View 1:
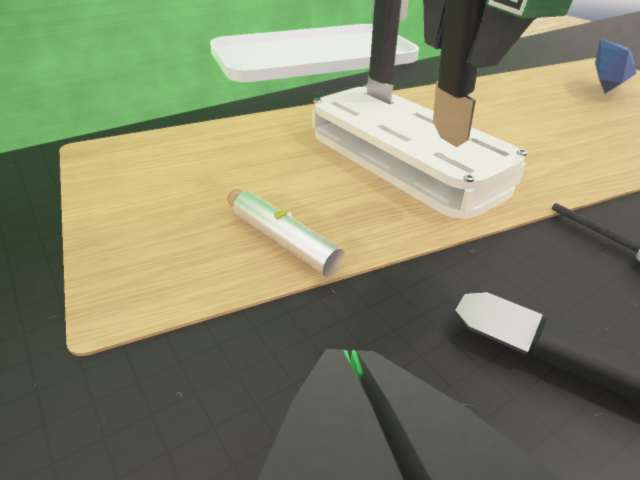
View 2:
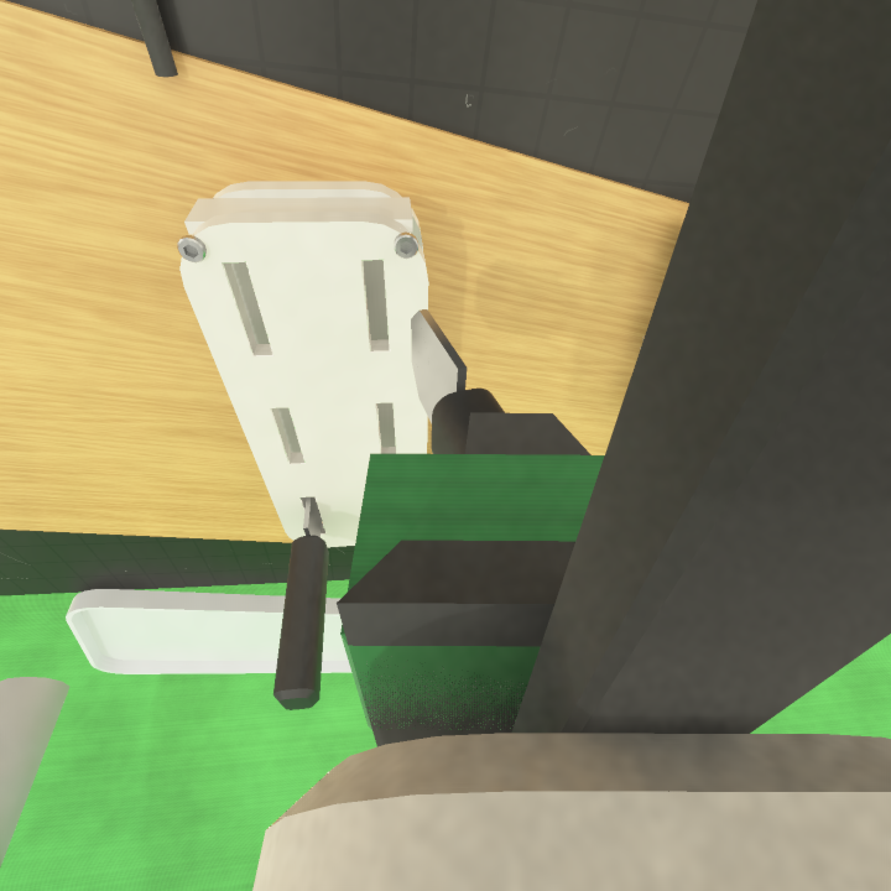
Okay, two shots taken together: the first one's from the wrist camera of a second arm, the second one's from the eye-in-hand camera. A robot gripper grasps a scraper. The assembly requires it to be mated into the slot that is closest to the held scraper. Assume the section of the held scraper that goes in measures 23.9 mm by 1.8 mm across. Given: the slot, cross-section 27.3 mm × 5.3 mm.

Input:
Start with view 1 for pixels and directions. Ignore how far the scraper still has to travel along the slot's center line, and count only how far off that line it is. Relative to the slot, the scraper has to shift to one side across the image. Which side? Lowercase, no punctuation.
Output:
right

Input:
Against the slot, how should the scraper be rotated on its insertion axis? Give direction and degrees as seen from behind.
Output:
Anticlockwise 2°

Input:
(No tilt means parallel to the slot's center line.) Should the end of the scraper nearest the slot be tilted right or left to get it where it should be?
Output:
left

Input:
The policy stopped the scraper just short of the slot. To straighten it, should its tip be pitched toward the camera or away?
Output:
Its tip should be pitched toward the camera.

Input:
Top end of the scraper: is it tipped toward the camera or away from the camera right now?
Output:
toward

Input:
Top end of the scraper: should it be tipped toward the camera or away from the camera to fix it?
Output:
away

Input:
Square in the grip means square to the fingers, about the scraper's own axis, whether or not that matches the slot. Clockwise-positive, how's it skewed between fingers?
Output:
+2°

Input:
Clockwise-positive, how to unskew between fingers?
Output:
-2°

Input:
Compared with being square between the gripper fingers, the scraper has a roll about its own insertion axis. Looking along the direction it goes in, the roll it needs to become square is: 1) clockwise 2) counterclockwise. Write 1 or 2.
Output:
2

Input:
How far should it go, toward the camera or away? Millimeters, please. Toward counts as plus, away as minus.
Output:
-7.7 mm
